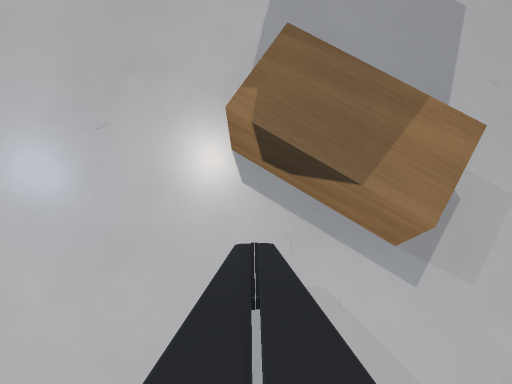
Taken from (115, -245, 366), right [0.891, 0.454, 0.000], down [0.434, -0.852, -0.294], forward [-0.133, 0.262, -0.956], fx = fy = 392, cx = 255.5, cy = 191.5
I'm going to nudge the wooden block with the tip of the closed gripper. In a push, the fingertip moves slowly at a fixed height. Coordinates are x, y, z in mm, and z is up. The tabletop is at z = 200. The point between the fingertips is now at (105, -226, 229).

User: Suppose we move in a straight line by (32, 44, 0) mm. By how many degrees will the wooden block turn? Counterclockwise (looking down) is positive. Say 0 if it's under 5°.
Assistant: 18

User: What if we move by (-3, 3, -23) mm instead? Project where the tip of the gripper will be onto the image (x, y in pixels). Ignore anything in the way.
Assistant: (250, 246)

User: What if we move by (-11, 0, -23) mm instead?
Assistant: (230, 243)

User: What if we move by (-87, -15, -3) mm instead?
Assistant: (30, 180)
